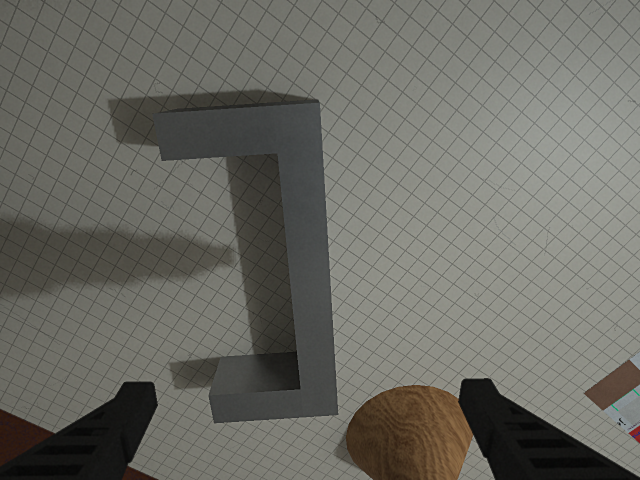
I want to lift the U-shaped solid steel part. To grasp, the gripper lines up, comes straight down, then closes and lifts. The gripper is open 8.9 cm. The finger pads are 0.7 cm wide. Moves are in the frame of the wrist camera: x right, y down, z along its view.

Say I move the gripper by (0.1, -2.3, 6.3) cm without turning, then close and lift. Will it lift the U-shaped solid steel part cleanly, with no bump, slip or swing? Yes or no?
No

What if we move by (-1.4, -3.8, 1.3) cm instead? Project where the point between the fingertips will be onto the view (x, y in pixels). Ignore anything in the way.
(268, 260)

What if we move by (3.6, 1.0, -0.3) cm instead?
(435, 430)

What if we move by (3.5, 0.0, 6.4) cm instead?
(390, 339)

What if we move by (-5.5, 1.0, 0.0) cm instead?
(122, 427)

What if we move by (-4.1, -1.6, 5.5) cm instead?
(216, 308)

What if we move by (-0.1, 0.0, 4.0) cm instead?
(309, 354)

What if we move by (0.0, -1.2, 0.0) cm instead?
(309, 352)
